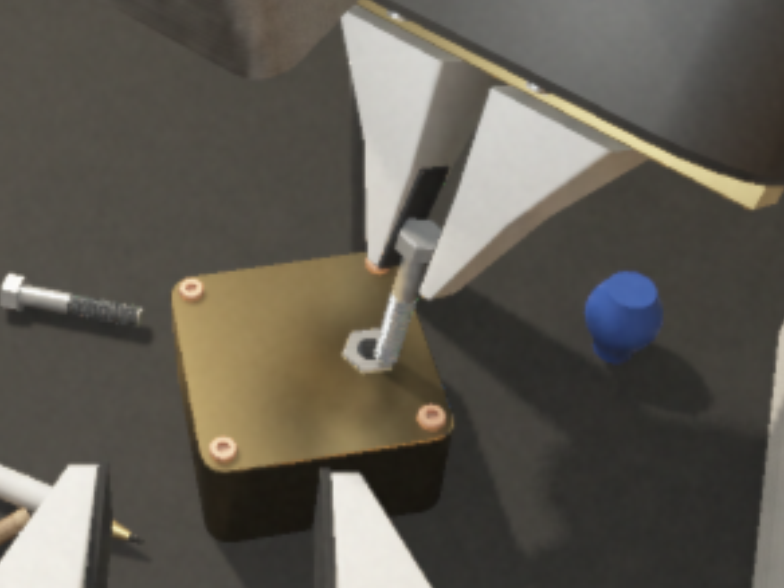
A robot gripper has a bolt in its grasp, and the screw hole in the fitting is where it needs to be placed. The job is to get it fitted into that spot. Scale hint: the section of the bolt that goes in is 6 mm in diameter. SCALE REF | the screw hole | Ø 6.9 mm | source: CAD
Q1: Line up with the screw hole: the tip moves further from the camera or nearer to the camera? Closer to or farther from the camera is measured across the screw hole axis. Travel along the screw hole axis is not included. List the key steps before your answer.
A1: Tip at (385, 355), screw hole at (371, 349)
Gap along the axis ≈ 1.5 mm
Pushed straight in, it lands at (385, 359)
Its miss has a component of 8.6 px nearer to the camera
Scale that way ≈ 3.25 px/mm
Offset = 8.6 / 3.25 = 2.6 mm
Final answer: Further
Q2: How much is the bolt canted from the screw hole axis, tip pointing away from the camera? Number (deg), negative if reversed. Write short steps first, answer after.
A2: If it were straight, the bolt would be seen about 38° from end-on
It's seen about 44° from end-on
Its tail end leans 44 - 38 = 6° further from the camera, so its tip points nearer to the camera
Final answer: -6
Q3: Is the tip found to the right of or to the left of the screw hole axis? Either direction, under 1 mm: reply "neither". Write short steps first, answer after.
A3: Tip at (385, 355), screw hole at (371, 349)
Gap along the axis ≈ 1.5 mm
Pushed straight in, it lands at (385, 359)
Its miss has a component of 15.2 px to the right
Scale that way ≈ 4.17 px/mm
Offset = 15.2 / 4.17 = 3.6 mm
Final answer: Right
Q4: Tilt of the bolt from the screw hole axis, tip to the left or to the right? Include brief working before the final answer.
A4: Tip at (385, 355)
30 mm back along its center line: (413, 266)
If it were straight, that would be at (394, 272)
The difference has a component of 17.7 px to the right
At about 4.53 px/mm, that's 17.7 / 4.53 = 3.9 mm
Its tail end leans asin(3.9 / 30) = 7° that way, so its tip points to the left
Final answer: Left
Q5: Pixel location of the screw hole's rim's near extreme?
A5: (369, 360)
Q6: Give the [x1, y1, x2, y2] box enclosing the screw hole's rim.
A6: [356, 337, 385, 360]
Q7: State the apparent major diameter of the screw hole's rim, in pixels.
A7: 29 px
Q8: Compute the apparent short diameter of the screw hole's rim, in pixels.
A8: 22 px
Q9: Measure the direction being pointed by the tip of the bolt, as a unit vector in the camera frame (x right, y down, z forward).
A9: [-0.11, 0.73, 0.68]
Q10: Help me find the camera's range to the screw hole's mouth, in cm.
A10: 30.5 cm
